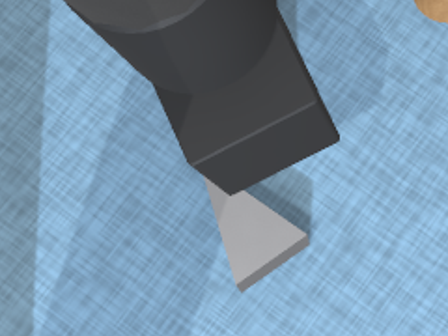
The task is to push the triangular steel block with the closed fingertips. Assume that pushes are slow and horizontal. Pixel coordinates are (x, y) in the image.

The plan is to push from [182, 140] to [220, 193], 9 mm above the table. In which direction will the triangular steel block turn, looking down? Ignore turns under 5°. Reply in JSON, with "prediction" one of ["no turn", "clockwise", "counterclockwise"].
{"prediction": "no turn"}
